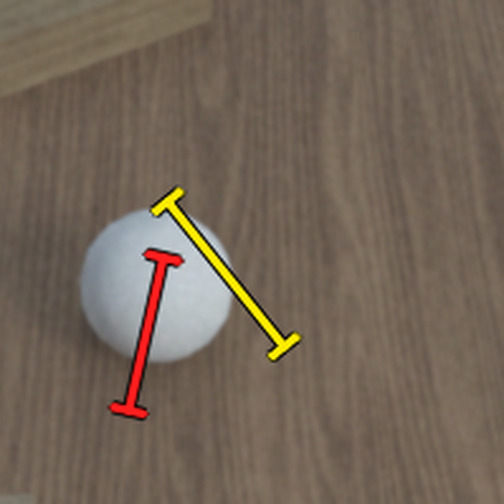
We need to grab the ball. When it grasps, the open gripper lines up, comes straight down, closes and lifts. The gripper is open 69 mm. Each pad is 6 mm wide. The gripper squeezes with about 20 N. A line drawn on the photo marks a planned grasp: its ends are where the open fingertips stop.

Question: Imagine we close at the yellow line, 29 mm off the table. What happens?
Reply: It slips out as the fingers close.
